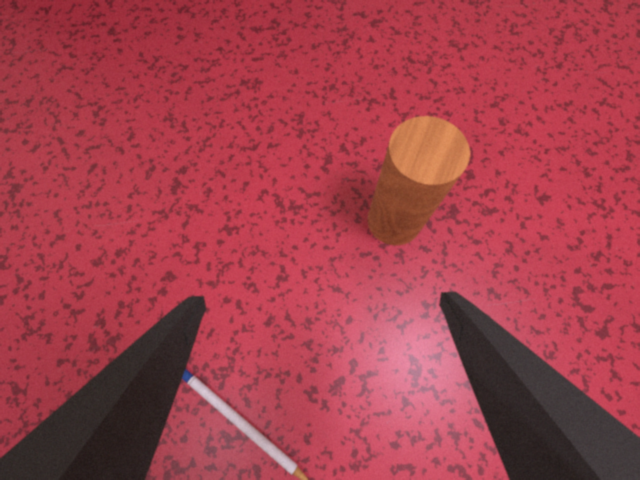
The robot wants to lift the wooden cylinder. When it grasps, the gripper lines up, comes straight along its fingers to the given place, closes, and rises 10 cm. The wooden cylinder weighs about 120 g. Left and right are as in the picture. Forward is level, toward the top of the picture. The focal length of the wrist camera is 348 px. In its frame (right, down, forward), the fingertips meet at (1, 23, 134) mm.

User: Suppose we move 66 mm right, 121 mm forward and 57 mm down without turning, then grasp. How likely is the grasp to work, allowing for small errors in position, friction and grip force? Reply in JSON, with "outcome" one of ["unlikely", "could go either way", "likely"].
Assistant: {"outcome": "likely"}

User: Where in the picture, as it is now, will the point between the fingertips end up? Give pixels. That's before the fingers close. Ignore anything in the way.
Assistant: (422, 130)

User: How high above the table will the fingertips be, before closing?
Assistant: 102 mm

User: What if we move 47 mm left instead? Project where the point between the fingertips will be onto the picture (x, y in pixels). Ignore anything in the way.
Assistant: (200, 300)

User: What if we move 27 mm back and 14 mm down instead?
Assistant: (322, 374)

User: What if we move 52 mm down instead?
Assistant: (322, 317)

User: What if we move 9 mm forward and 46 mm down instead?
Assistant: (322, 298)

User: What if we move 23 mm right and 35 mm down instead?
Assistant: (369, 313)

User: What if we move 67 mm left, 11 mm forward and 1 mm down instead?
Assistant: (153, 272)

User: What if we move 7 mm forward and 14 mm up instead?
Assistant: (322, 273)

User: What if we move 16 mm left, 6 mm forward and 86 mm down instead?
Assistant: (297, 315)
